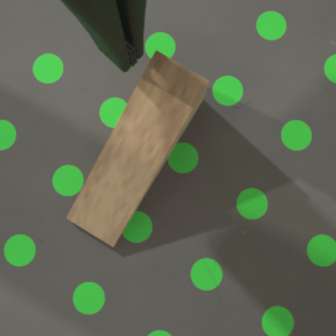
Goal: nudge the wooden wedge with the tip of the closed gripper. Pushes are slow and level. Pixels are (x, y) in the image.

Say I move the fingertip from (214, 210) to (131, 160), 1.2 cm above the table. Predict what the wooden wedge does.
It slides, and turns clockwise by about 30° (seen from above).

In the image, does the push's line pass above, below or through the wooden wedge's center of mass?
Below it

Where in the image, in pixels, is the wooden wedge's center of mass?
(147, 134)

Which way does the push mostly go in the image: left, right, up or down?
left
